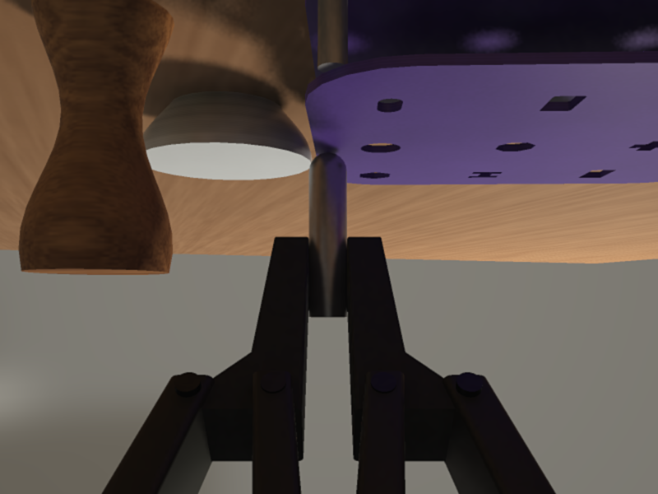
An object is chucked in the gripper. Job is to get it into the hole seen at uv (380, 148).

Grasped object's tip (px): (327, 153)
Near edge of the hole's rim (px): (381, 143)
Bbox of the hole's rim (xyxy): [360, 143, 400, 152]
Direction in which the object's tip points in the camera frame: [0.00, -1.00, 0.08]
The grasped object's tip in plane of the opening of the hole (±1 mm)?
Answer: Yes
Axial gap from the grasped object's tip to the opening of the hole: 0.1 mm
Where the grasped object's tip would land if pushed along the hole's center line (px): (327, 152)
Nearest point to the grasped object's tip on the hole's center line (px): (380, 148)
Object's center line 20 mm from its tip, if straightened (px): (327, 234)
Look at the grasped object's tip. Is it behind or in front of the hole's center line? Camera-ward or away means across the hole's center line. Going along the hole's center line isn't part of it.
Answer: Behind
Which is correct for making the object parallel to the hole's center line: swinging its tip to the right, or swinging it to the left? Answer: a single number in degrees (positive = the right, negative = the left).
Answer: 0.0
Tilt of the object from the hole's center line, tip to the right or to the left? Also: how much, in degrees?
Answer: 0.0 deg
